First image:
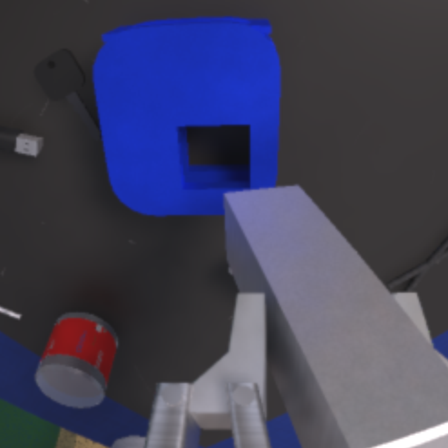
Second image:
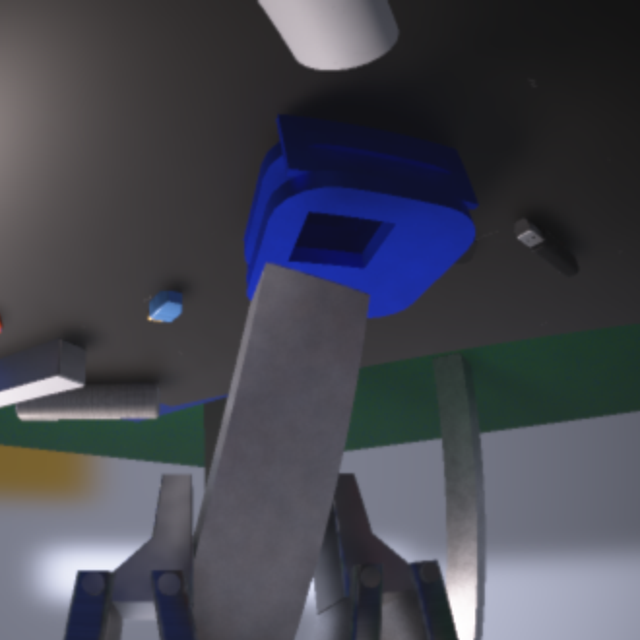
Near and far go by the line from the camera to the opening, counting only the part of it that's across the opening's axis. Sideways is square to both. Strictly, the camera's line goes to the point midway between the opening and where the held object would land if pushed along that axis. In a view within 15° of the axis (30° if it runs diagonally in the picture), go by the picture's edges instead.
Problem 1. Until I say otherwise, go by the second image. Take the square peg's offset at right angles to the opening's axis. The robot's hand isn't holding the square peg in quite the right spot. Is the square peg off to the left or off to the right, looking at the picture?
It's off to the left.
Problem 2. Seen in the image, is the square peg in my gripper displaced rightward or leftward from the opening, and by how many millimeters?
Leftward, 12.3 mm
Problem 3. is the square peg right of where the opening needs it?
no
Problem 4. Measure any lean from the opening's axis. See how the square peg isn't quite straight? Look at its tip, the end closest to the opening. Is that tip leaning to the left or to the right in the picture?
Right
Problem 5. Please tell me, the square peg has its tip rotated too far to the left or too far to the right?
Too far to the right.
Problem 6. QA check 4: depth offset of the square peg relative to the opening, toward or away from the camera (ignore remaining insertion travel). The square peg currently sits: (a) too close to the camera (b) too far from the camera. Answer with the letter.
a
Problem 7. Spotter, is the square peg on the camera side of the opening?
Yes
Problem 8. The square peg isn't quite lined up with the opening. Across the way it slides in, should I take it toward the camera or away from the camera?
away
